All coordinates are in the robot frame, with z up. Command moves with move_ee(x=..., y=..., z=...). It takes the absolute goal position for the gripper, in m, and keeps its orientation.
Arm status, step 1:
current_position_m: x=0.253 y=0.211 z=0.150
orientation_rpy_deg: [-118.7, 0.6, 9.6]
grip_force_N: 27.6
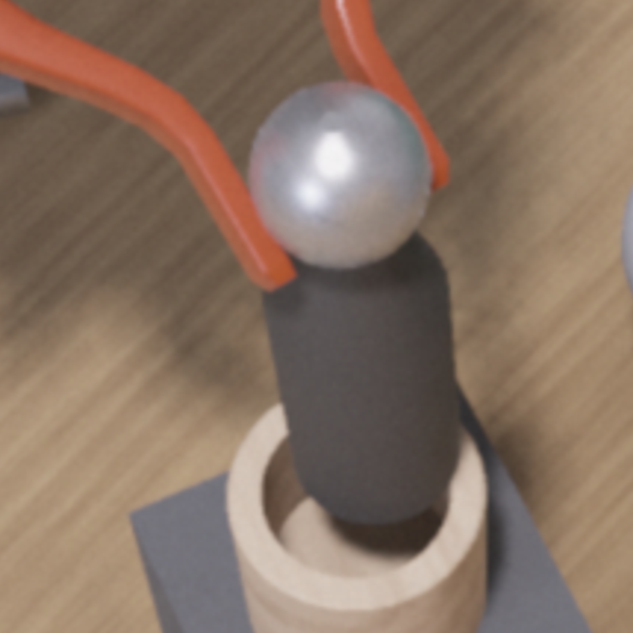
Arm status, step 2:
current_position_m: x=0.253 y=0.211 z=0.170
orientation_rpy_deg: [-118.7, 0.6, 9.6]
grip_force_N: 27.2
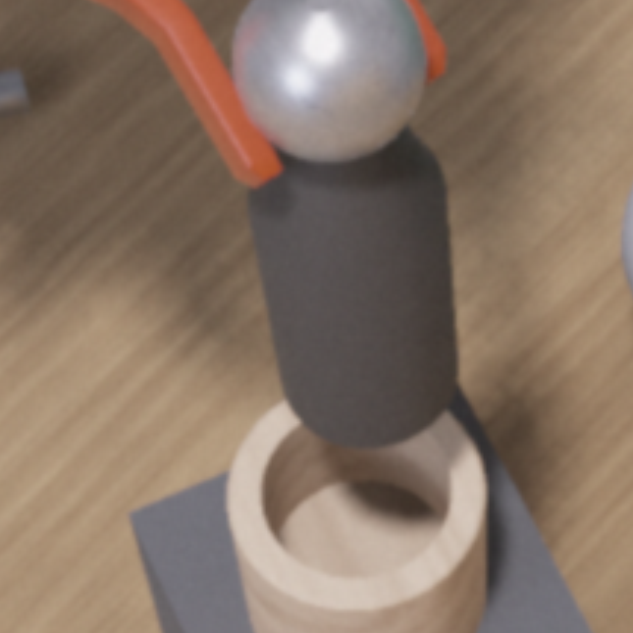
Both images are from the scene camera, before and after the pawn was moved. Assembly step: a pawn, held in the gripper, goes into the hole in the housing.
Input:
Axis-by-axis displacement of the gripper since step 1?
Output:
x=0.000 y=0.000 z=0.020
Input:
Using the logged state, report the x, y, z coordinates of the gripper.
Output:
x=0.253 y=0.211 z=0.170
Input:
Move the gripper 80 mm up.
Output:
move_ee(x=0.253, y=0.211, z=0.250)
